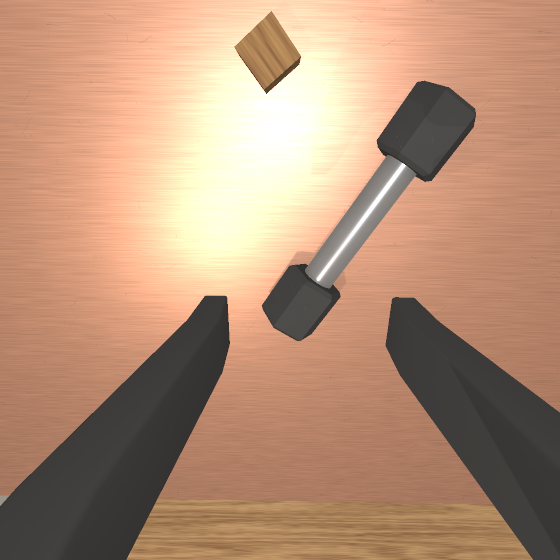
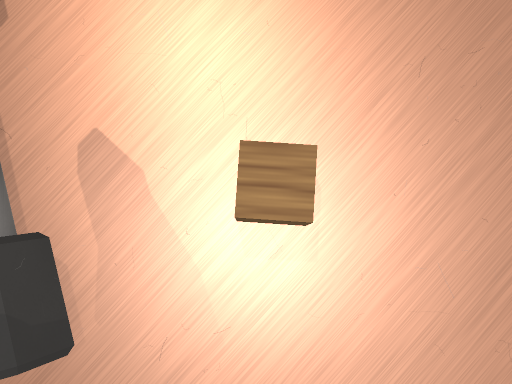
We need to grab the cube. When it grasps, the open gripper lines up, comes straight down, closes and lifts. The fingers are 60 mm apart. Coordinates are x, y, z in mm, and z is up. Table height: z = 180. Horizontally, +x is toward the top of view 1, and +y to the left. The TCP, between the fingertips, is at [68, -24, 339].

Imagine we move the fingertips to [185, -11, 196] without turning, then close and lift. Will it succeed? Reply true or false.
true
